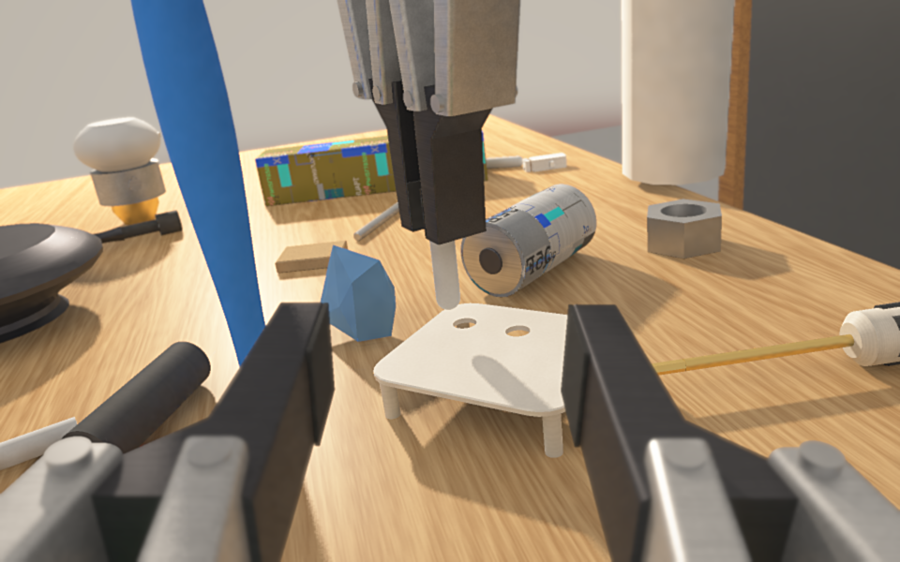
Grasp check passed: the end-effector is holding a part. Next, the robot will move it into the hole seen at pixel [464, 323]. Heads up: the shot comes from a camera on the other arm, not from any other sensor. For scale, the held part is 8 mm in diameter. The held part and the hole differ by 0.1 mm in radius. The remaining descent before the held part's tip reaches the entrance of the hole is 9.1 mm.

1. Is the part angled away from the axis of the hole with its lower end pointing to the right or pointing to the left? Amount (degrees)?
1° left
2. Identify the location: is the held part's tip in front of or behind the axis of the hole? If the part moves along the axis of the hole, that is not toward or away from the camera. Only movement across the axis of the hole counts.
in front
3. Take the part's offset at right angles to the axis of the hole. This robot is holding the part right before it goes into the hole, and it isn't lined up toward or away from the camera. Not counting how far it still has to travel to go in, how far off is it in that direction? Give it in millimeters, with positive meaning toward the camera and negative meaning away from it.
+7 mm
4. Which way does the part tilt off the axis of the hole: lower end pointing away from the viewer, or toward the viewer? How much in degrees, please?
1° away
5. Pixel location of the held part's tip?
(449, 308)
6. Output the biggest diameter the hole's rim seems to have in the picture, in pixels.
24
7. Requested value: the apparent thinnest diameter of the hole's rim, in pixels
10
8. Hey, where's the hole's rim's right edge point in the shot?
(476, 321)
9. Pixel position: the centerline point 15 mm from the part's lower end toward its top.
(444, 266)
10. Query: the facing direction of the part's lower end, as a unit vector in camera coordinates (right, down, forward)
[0.09, 0.92, 0.39]
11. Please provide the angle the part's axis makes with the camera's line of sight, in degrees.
65
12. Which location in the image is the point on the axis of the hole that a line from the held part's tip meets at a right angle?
(461, 298)
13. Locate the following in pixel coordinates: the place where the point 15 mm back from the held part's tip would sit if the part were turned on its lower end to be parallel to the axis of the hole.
(444, 265)
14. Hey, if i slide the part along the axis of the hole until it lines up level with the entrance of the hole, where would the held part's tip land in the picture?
(452, 333)
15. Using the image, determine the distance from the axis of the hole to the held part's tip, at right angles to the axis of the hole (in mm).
8
